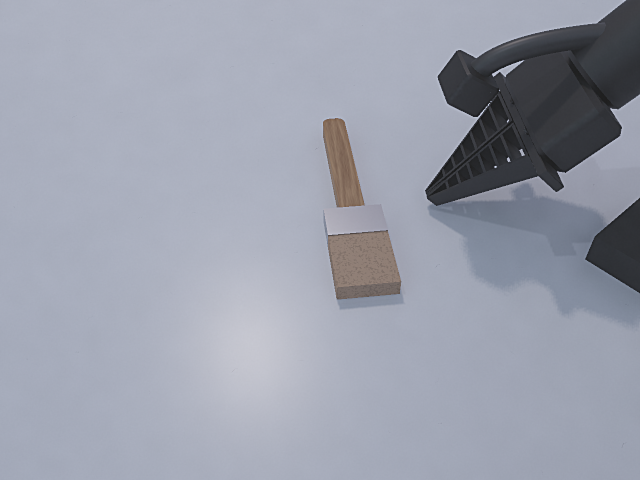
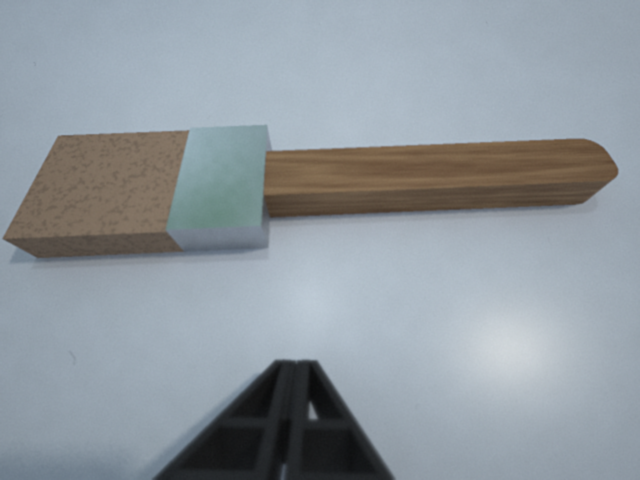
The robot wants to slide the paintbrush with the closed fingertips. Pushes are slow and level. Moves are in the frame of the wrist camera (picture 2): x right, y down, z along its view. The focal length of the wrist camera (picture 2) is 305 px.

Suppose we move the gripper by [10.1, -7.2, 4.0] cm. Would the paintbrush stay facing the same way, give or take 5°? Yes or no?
No

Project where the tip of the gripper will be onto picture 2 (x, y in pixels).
[586, 128]
